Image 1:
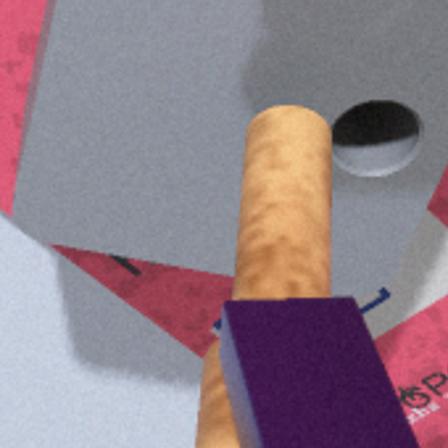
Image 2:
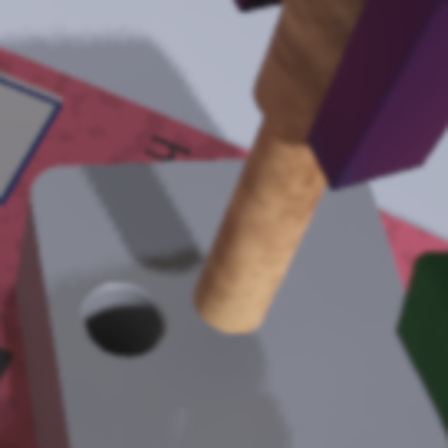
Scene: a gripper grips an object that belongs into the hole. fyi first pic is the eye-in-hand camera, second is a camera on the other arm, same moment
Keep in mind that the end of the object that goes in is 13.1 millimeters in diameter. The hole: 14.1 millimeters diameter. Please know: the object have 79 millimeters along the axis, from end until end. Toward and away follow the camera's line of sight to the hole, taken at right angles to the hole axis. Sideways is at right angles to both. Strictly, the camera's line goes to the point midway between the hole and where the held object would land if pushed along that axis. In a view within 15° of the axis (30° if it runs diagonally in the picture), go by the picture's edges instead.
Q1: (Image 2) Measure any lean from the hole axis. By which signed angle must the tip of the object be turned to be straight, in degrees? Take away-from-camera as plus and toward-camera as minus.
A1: +10°

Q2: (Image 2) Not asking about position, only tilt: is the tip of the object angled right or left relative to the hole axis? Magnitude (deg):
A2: left, 1°

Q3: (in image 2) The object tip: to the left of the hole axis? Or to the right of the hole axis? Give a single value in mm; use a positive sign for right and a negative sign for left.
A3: 16
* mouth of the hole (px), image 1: [375, 139]
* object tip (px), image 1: [288, 137]
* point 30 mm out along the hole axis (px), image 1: [410, 259]
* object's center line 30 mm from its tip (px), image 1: [281, 282]
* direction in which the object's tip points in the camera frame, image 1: [0.20, -0.68, 0.71]
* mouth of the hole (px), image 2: [123, 319]
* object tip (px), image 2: [228, 303]
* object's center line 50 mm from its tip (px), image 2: [322, 83]
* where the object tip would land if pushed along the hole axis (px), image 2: [216, 330]
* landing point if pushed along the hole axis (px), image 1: [282, 104]

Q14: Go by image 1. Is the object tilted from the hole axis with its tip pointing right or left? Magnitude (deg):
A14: right, 9°

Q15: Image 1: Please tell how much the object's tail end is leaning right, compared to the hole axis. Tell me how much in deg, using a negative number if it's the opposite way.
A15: -9
